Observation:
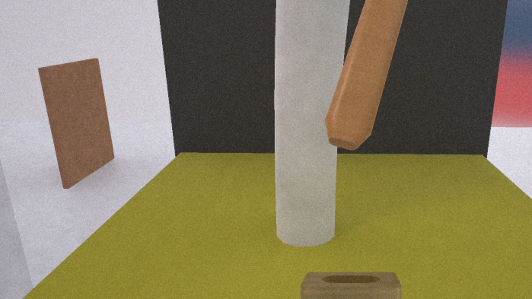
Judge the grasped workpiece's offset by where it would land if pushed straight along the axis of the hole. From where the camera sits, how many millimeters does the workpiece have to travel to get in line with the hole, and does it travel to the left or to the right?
1.6 mm, to the right
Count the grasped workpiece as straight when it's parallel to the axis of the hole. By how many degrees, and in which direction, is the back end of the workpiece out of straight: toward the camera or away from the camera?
25°, away from the camera
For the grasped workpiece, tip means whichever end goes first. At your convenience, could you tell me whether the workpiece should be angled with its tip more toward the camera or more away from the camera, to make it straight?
Away
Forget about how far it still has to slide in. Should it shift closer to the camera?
No
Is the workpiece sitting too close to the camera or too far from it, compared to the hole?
Too close
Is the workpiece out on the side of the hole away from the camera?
No
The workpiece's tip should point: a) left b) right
b
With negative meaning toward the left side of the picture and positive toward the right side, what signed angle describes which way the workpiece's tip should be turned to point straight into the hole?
+15°
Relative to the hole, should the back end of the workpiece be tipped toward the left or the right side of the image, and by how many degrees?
Toward the left side, 15 degrees
